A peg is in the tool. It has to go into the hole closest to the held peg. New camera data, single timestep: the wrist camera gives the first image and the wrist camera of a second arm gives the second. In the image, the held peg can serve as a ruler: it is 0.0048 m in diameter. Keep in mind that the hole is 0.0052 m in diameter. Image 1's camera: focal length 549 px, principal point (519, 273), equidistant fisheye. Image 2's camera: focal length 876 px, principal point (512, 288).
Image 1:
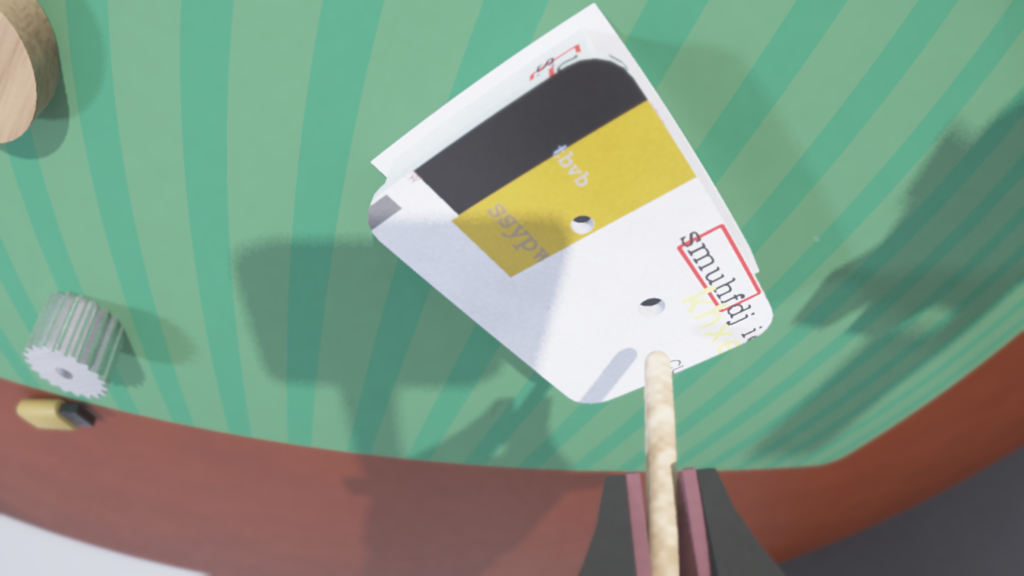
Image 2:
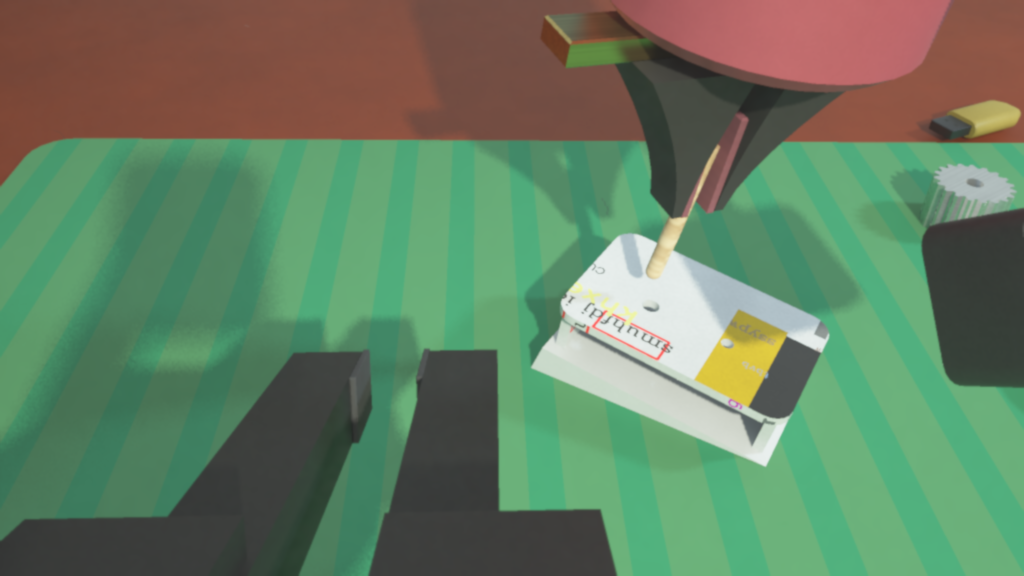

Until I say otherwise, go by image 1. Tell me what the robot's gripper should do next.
Tilt the peg's tail end 6 deg right and 2 deg away from the camera, pivoting on its tip. Move the peg 0.8 mm right and 3.4 mm toward the camera. Then slide it straight in.
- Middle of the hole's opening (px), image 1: (651, 307)
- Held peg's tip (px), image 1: (656, 353)
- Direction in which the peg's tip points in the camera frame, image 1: [0.12, -0.68, 0.72]
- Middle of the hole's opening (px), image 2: (650, 305)
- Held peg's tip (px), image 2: (651, 277)
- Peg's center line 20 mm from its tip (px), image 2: (676, 221)
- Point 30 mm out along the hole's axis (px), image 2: (678, 223)
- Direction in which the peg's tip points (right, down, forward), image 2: [-0.24, 0.75, 0.62]
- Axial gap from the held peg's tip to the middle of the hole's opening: 7.9 mm
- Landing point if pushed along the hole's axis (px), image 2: (644, 297)
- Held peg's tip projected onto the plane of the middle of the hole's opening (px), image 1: (649, 320)

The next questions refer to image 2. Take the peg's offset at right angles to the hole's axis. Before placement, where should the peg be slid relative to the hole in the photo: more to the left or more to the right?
It should be slid more to the right.

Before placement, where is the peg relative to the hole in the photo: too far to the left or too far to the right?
It's too far to the left.
